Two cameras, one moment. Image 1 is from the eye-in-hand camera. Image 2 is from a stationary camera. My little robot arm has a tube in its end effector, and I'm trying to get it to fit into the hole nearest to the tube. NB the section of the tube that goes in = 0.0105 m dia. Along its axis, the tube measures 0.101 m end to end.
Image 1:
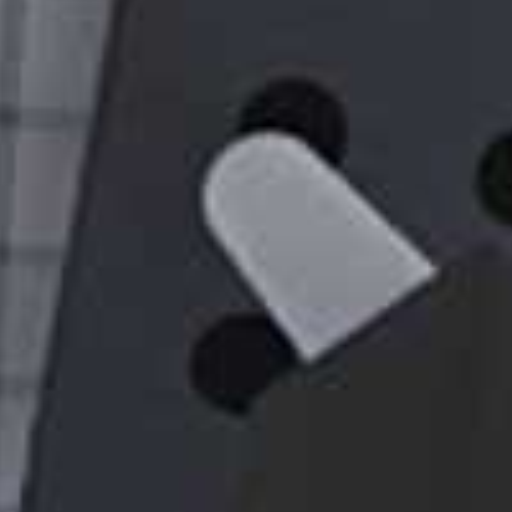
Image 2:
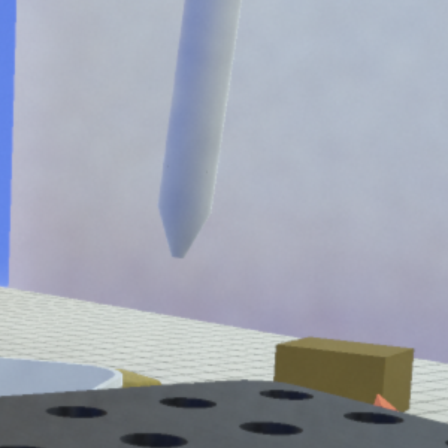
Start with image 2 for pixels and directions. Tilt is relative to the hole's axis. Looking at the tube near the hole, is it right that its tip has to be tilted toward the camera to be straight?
Yes

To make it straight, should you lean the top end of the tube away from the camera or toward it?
away

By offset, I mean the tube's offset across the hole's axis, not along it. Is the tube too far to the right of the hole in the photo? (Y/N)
N

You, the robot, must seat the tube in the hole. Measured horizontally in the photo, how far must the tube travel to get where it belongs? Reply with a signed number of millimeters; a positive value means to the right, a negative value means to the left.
+3 mm

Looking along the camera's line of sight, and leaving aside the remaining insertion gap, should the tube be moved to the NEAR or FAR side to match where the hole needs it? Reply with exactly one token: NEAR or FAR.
NEAR

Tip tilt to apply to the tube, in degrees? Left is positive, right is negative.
-5°

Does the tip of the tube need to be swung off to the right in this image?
Yes.

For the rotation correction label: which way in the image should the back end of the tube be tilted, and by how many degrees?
Left, 5°
